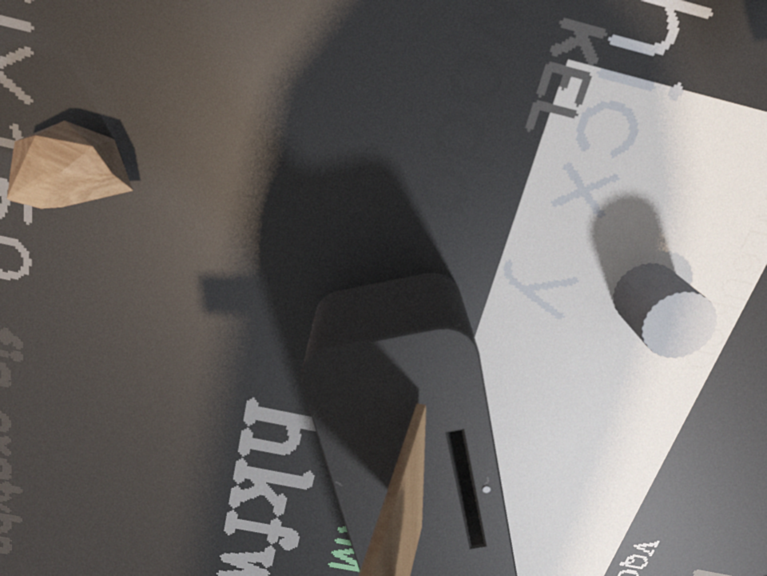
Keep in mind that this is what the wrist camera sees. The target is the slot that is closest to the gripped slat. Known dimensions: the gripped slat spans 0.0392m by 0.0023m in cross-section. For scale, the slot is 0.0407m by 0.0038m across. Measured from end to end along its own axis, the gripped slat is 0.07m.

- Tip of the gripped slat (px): [419, 467]
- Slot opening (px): [467, 492]
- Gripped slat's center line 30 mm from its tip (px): [395, 554]
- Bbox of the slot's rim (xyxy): [447, 430, 484, 547]
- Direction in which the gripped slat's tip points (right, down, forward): [0.23, -0.36, 0.90]
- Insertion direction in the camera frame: [0.00, -0.39, 0.92]
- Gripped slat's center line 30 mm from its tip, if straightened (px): [428, 559]
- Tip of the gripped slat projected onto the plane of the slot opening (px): [419, 460]
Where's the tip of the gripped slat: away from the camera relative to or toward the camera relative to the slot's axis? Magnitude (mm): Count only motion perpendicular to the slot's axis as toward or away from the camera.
Toward, 13 mm
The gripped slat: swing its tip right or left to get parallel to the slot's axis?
Left
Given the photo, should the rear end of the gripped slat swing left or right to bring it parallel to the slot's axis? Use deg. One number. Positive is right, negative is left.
+13
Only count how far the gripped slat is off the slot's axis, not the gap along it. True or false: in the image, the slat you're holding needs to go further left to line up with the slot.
False
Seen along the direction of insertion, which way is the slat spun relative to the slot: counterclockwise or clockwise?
It's spun clockwise.
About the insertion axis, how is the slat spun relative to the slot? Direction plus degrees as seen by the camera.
CW 12°
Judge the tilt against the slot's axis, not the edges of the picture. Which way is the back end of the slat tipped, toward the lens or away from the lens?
Toward the lens
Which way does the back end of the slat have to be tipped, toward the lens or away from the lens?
Away from the lens
